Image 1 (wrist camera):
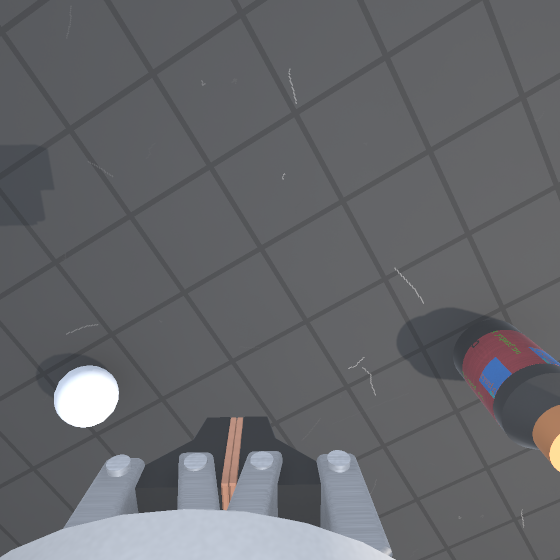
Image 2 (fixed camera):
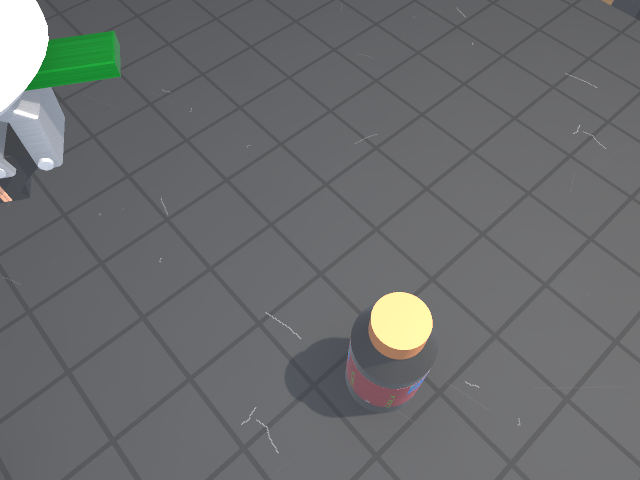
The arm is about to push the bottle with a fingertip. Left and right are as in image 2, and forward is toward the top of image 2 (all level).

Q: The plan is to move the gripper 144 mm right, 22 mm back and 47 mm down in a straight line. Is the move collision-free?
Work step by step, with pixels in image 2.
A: Path of the gripper's tip: [10, 180] to [393, 289]
Height above the table: 159 mm to 112 mm
Nothing is in the way.
Answer: Yes
